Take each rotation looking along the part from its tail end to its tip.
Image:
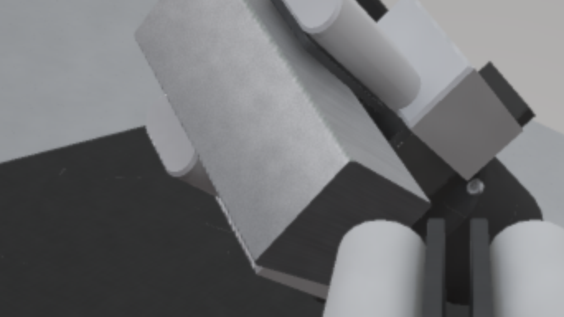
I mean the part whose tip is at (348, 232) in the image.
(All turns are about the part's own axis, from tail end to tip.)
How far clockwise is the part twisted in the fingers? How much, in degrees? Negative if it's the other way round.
4
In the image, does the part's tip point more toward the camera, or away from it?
toward
